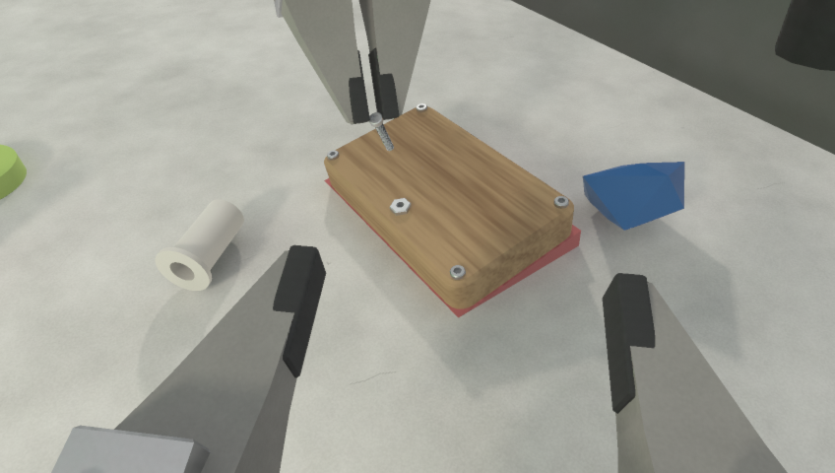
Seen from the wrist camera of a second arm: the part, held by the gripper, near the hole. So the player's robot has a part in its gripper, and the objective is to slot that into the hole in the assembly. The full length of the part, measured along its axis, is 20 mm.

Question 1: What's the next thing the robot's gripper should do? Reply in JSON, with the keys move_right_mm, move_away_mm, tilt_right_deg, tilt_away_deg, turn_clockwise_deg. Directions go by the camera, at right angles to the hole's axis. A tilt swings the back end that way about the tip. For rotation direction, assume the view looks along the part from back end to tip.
{"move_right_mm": -1.0, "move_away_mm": -0.8, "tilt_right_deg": 8, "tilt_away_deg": 20, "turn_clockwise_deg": 0}
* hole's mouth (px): [400, 204]
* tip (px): [390, 147]
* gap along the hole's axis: 28.0 mm
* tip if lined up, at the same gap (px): [387, 149]
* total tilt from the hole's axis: 22 degrees
